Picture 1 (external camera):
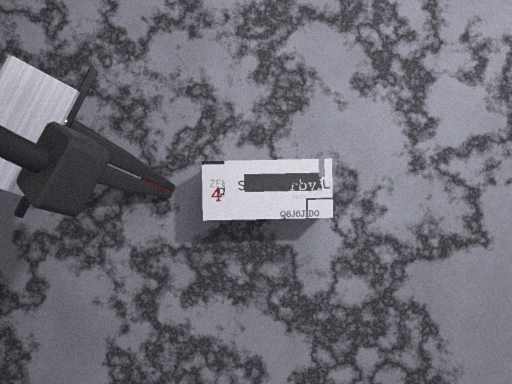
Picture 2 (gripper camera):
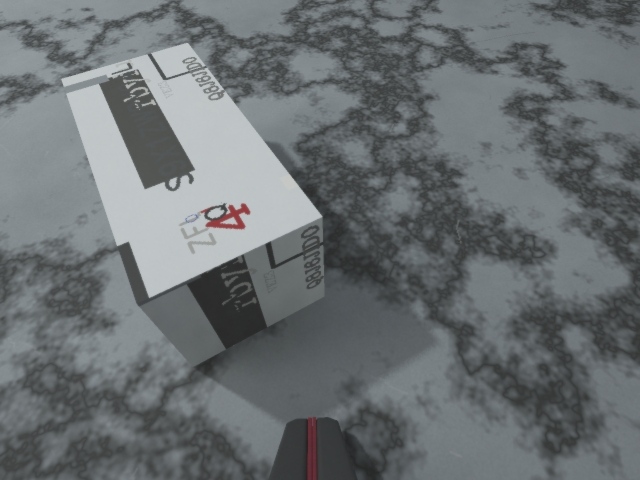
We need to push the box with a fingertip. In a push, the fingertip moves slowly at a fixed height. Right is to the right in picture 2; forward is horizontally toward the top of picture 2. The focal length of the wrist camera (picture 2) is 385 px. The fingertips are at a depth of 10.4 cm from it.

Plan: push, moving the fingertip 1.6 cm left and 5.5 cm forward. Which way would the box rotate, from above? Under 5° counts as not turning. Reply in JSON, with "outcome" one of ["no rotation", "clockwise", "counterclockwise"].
{"outcome": "counterclockwise"}

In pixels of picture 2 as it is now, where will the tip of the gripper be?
(269, 254)

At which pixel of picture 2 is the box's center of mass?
(189, 185)

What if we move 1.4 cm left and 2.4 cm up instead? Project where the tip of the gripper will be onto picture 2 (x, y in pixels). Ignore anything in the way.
(244, 400)
